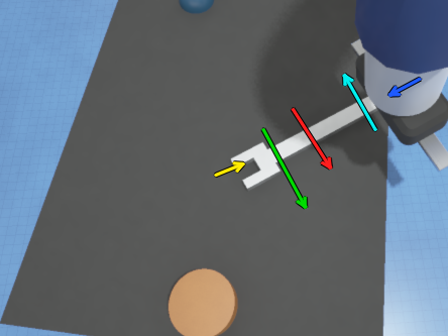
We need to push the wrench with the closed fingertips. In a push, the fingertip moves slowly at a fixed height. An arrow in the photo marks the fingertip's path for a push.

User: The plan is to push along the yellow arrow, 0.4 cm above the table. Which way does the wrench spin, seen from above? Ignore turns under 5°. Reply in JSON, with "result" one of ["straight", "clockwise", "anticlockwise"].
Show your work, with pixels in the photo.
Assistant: The push goes from [215, 175] to [243, 163].
In the photo, it goes mostly right.
The center of mass is at [313, 135].
The push's line passes through the center of mass.
Pushing right, through the center of mass, slides it with almost no turn.
Answer: {"result": "straight"}
